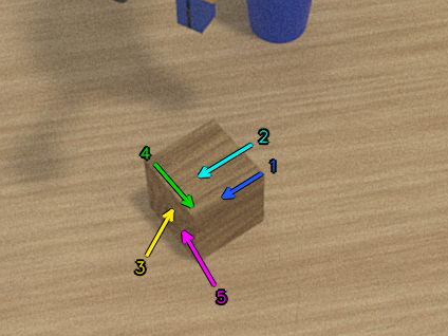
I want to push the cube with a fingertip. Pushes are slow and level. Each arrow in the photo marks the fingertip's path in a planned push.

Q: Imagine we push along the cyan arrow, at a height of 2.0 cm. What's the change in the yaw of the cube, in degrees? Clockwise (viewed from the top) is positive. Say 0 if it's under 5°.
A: -28
